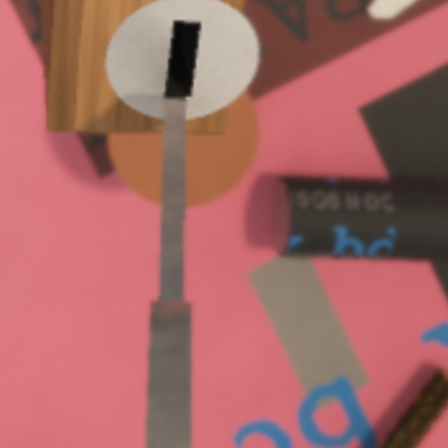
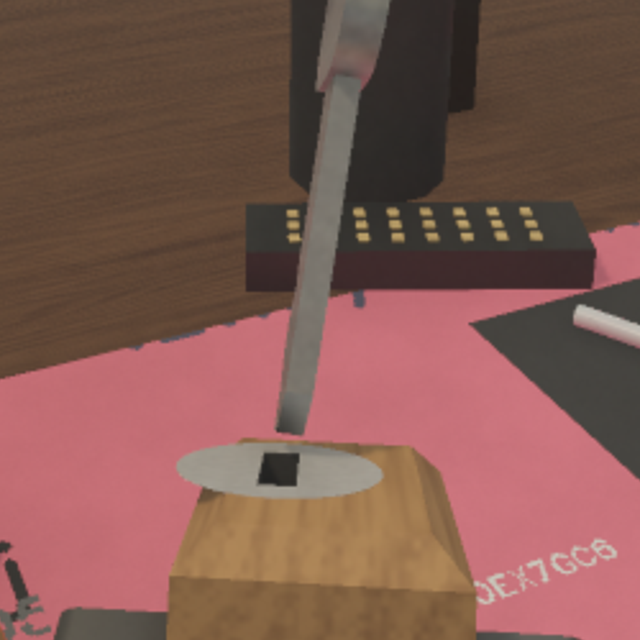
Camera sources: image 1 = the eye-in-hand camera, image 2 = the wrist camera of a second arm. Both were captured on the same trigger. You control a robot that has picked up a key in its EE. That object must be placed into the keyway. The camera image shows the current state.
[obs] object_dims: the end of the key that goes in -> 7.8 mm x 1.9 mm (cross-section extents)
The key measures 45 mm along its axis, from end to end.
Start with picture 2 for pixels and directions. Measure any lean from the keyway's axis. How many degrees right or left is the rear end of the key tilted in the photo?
7.0° right.
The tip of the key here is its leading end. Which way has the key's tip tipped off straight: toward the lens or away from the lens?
Toward the lens, by 8.0°.
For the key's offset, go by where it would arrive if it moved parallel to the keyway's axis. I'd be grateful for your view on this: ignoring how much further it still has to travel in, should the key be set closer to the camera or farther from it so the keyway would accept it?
closer
